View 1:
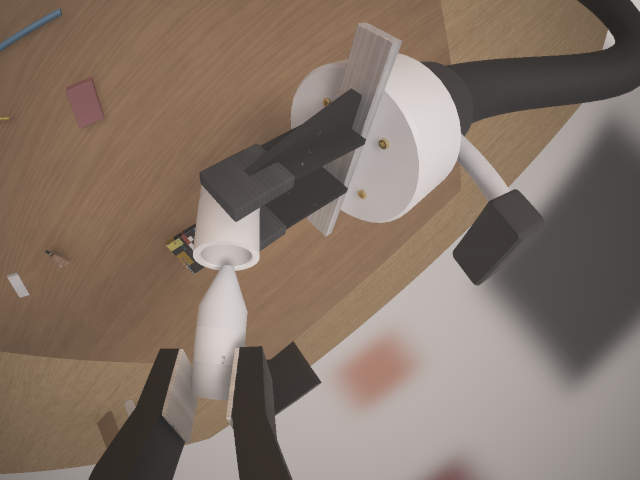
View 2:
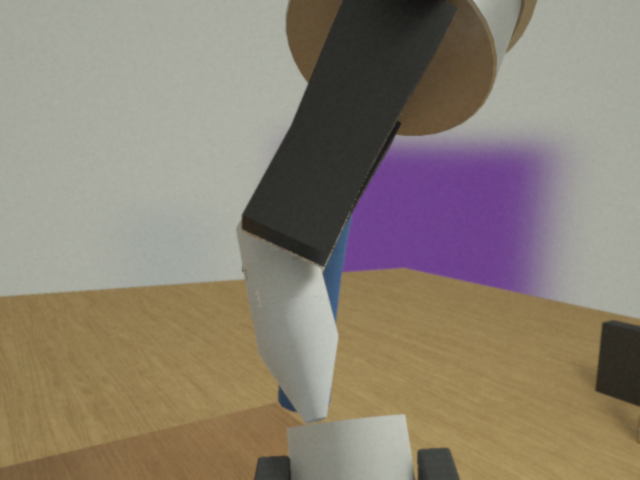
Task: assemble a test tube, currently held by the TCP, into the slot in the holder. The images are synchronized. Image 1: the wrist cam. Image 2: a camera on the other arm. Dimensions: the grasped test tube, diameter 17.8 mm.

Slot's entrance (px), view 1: x=226, y=257
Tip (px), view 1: x=228, y=266
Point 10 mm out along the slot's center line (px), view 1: x=225, y=283
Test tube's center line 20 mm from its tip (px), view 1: x=221, y=320
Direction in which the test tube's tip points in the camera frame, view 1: [0.04, -0.93, 0.37]
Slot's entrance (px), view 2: x=345, y=421
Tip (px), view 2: x=315, y=420
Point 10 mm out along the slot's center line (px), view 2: x=339, y=371
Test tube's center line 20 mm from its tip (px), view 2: x=295, y=328
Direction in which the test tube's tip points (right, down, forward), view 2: [0.23, 0.85, -0.47]
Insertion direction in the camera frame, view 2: [0.11, 0.92, -0.38]
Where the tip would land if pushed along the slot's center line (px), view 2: x=316, y=425
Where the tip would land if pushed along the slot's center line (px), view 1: x=228, y=264

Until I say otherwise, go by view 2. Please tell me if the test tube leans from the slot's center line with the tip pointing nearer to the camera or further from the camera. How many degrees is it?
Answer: 6.2° nearer

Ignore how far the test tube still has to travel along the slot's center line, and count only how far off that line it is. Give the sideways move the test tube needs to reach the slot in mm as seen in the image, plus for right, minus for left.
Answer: +6.0 mm

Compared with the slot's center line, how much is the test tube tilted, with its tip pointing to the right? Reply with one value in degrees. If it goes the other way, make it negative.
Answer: 7.7

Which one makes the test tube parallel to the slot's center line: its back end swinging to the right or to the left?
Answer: Right
